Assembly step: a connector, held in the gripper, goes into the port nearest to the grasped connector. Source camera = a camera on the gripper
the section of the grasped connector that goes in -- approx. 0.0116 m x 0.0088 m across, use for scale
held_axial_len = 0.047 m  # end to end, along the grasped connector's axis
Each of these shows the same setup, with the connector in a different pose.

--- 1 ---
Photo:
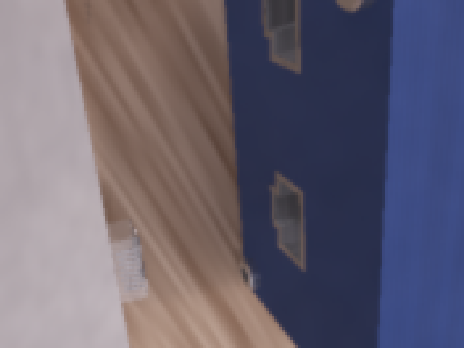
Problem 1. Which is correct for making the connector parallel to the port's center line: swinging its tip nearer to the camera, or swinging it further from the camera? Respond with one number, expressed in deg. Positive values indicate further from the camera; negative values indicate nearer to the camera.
0
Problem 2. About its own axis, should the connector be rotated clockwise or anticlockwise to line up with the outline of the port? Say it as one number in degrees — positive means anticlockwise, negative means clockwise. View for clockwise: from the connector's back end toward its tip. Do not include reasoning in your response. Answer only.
0
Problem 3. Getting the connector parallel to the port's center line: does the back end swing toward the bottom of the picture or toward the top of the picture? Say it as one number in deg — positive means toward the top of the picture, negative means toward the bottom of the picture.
0
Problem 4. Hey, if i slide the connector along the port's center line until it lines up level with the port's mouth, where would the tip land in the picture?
(290, 221)

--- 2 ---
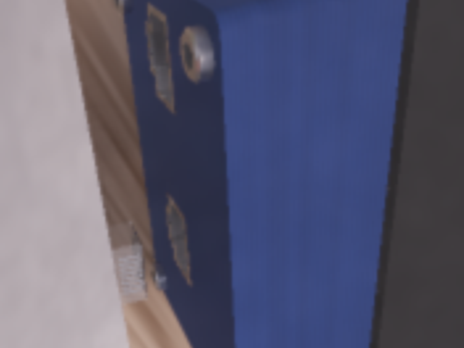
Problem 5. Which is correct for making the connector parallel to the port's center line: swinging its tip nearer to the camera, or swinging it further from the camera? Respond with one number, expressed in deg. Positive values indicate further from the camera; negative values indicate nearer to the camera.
-1
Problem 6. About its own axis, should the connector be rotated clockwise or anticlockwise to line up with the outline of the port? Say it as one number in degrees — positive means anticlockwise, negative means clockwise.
2
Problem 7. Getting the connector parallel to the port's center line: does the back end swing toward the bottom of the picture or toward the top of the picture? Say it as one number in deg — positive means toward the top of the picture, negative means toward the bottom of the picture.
-1
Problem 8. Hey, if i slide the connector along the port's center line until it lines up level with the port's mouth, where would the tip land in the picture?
(190, 248)

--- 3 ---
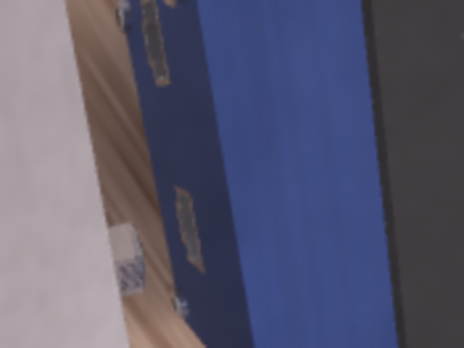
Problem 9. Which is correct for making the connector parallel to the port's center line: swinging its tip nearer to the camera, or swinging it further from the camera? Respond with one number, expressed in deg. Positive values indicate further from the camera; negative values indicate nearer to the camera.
0
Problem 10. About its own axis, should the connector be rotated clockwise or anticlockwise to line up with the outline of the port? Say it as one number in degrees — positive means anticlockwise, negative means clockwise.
40
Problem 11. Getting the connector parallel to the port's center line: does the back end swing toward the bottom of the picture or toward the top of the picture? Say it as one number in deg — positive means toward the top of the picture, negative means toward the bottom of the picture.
0
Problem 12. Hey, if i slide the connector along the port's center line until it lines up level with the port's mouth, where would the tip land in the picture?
(204, 241)

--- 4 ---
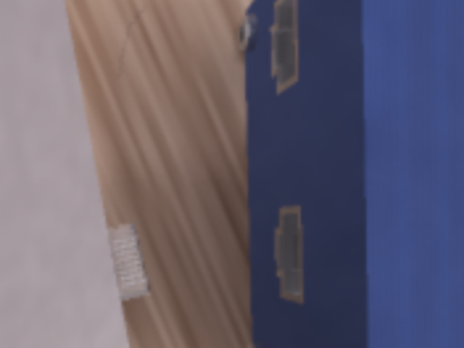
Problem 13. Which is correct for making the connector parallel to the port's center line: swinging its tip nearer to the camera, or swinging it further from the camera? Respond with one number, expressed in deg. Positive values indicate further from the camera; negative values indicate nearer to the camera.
-2
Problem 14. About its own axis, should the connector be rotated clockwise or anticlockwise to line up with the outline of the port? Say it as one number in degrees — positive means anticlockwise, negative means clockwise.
0
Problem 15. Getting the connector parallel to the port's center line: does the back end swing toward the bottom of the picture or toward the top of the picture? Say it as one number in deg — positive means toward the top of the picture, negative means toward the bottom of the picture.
12
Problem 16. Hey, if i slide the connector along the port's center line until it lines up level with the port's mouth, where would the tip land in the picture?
(280, 252)
